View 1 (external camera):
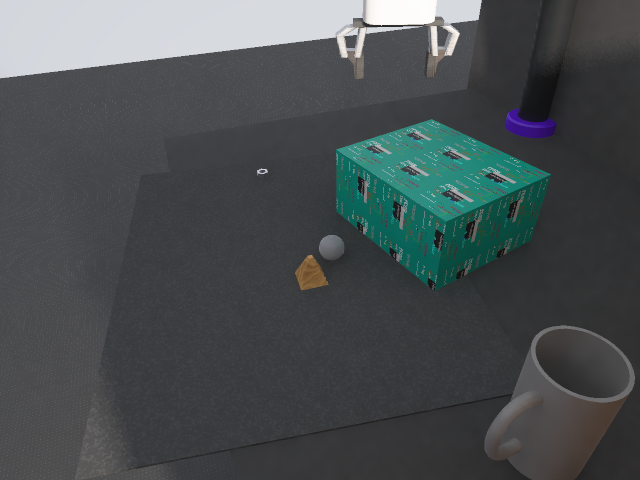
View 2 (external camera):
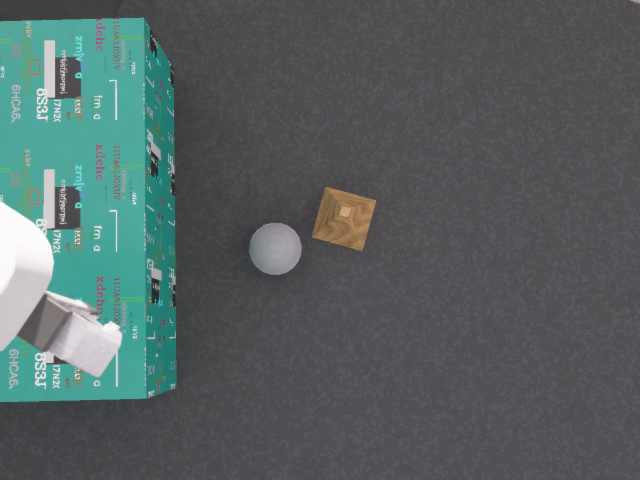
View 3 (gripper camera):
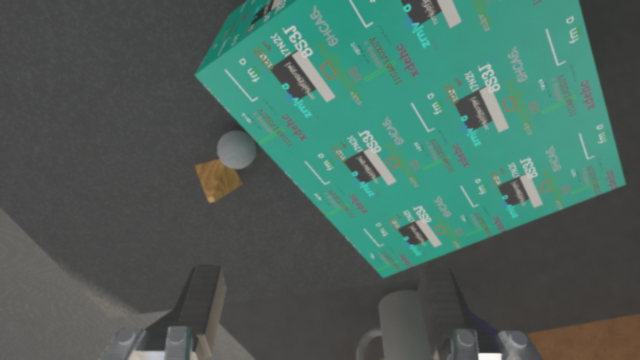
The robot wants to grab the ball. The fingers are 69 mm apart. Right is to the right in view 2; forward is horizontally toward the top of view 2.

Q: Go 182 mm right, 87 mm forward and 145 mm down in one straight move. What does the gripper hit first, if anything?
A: Nothing
